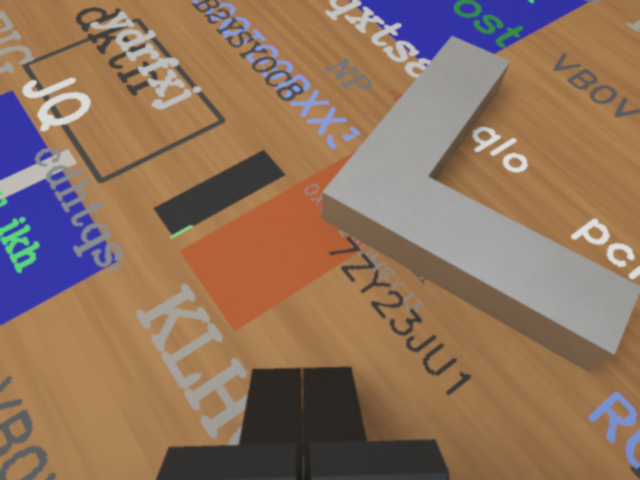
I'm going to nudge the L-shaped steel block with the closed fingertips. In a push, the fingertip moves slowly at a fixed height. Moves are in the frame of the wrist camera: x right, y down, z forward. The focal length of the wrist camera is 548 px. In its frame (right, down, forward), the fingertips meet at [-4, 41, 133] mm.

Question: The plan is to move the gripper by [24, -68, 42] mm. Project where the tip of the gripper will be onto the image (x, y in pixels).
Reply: [381, 152]

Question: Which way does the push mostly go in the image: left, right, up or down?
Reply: up

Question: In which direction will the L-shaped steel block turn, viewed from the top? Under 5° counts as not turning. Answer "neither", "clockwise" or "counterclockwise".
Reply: clockwise

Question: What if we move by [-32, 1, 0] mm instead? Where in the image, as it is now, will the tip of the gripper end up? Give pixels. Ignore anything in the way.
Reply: [170, 409]
